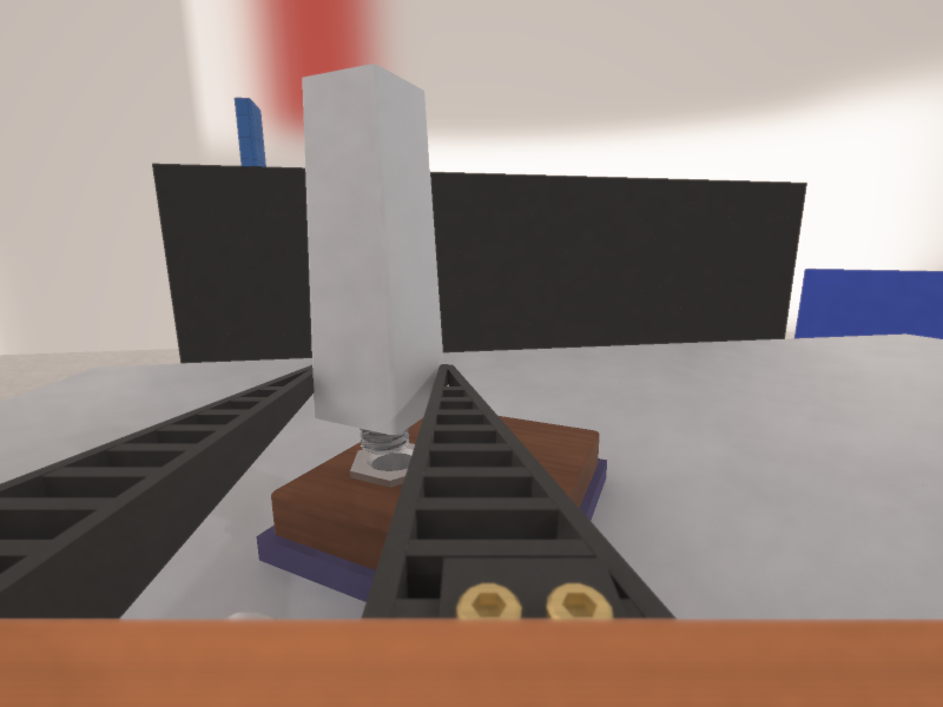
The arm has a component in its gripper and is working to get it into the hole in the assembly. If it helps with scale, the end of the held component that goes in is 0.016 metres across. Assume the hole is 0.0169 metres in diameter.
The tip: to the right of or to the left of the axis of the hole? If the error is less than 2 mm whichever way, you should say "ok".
left

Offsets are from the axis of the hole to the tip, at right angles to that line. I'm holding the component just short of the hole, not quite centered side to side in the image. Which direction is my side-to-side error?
Leftward.

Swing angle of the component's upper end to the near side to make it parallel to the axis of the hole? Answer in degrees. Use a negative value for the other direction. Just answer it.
-3

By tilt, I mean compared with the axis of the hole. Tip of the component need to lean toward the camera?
Yes

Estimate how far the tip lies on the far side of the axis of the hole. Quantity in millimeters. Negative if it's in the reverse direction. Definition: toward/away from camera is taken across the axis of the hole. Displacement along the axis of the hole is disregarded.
-19
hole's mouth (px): (394, 458)
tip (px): (385, 443)
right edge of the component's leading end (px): (407, 442)
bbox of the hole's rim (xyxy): [371, 449, 416, 469]
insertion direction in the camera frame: [0.00, 0.98, 0.21]
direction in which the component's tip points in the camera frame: [0.00, 0.97, 0.25]
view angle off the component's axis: 64 degrees
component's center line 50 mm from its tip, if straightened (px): (377, 290)
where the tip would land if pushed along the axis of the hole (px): (387, 484)
